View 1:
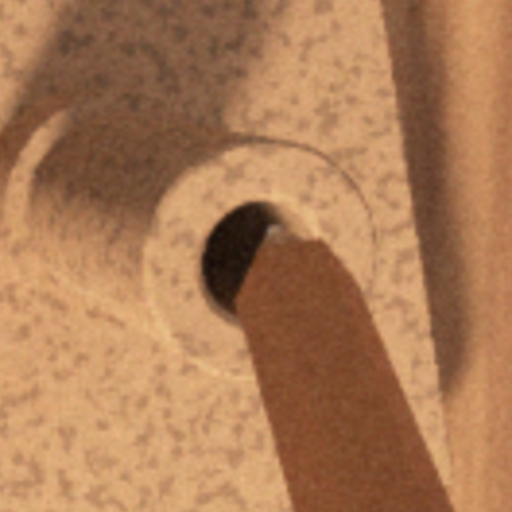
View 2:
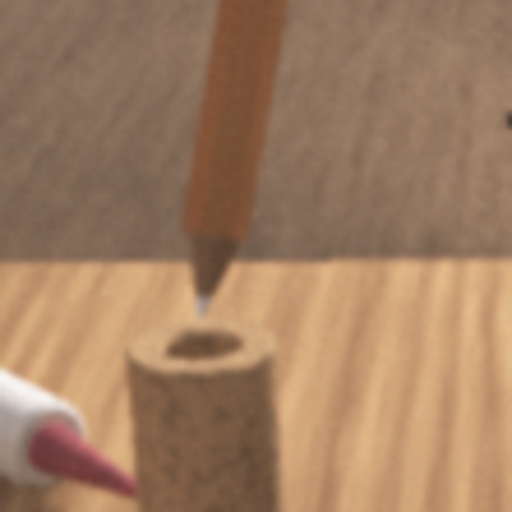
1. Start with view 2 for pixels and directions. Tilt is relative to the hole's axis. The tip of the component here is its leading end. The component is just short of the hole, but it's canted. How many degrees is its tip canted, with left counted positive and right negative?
+13°

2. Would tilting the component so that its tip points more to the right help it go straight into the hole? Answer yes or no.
yes

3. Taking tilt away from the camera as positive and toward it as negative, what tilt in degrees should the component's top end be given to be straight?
-15°

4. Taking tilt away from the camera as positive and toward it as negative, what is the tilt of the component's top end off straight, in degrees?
+15°

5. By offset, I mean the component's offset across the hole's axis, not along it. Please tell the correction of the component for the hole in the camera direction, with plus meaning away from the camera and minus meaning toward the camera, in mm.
+2.8 mm

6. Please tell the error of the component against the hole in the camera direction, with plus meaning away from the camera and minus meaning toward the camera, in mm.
-2.8 mm

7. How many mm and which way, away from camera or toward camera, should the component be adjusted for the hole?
2.8 mm away from the camera.
